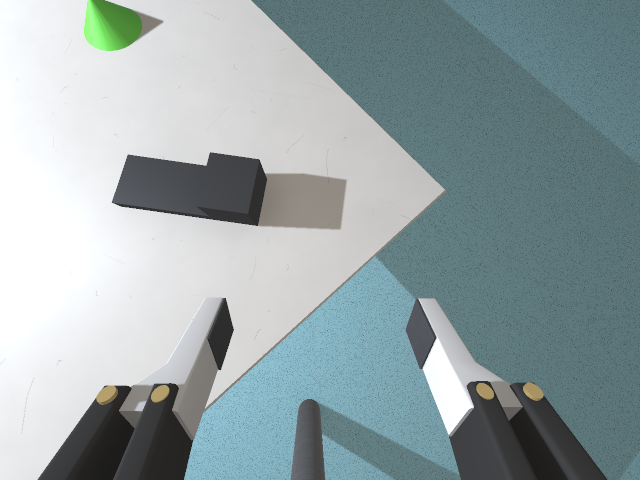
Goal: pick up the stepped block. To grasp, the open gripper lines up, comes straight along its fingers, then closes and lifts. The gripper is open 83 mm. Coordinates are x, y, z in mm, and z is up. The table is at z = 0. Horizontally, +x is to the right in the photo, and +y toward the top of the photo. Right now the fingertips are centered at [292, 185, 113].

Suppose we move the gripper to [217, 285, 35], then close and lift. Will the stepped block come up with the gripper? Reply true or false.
true

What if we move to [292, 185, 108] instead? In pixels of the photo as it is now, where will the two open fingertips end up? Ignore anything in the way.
[233, 313] and [406, 313]

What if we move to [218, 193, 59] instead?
[145, 294] and [270, 295]

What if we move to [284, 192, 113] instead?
[213, 299] and [392, 299]

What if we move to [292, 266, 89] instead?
[252, 175] and [385, 177]

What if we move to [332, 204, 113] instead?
[318, 273] and [488, 275]

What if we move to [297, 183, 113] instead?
[239, 319] and [420, 319]

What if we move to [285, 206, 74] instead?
[241, 274] and [372, 275]
